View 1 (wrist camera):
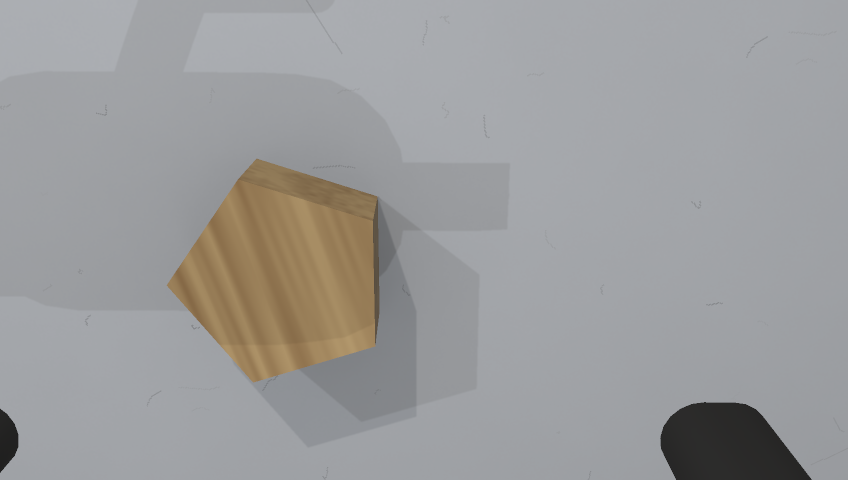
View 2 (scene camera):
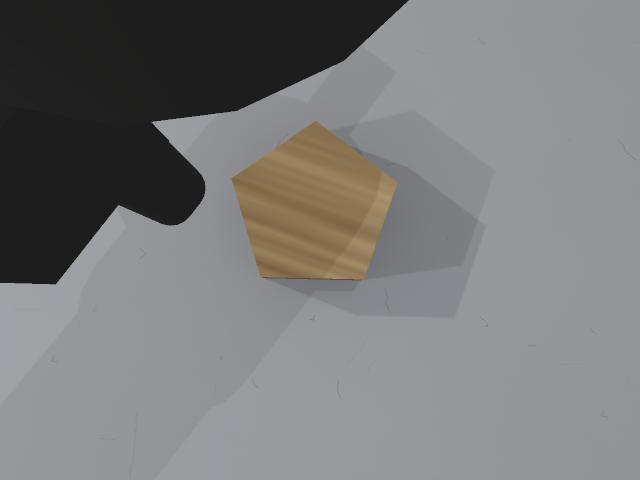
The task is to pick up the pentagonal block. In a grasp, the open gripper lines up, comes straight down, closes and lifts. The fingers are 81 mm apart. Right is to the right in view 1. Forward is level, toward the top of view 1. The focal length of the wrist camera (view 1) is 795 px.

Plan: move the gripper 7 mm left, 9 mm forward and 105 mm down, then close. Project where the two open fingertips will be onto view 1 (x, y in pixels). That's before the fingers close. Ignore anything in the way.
(190, 168) and (515, 169)

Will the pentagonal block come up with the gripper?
No.
